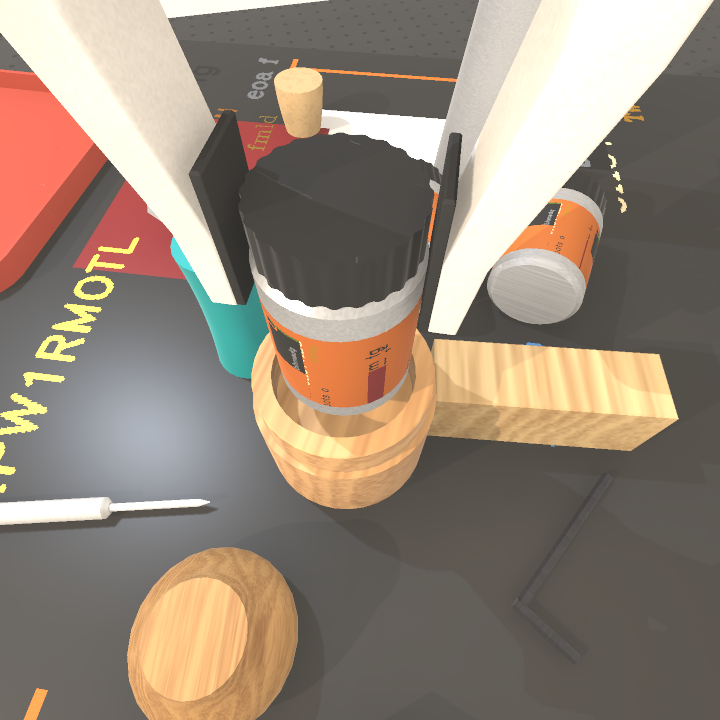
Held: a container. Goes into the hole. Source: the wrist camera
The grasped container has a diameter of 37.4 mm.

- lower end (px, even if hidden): (345, 359)
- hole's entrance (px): (343, 369)
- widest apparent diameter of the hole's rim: 144 px
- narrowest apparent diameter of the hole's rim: 125 px
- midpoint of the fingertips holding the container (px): (338, 286)
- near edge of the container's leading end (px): (348, 411)
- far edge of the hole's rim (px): (340, 311)
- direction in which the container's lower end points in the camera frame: [0.00, 0.51, 0.86]
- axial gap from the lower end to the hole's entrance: 0 mm
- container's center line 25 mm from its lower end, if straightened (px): (342, 307)
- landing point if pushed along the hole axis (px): (345, 360)
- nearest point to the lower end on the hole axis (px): (343, 369)

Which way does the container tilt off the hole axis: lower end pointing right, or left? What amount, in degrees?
0°

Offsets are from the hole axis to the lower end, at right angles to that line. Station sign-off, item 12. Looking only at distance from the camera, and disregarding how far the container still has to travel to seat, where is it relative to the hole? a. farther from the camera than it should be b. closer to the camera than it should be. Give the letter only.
a

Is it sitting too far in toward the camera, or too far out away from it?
Too far out away from it
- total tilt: 0°
